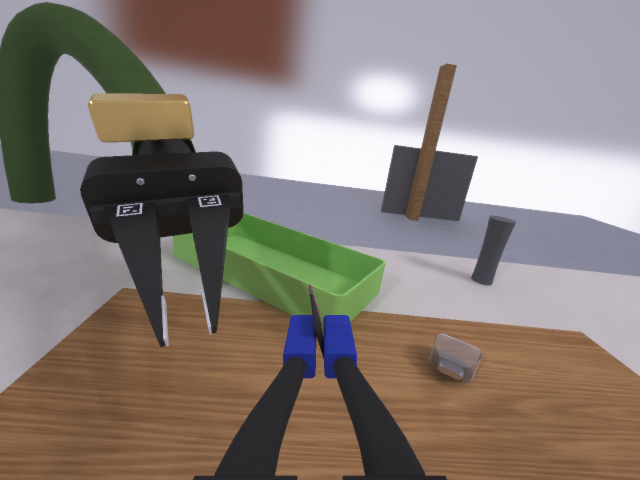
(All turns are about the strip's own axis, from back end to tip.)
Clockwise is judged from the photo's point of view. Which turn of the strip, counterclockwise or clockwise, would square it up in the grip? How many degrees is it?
16° clockwise

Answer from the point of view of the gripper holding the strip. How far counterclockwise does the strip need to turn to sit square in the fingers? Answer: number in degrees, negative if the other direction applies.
-16
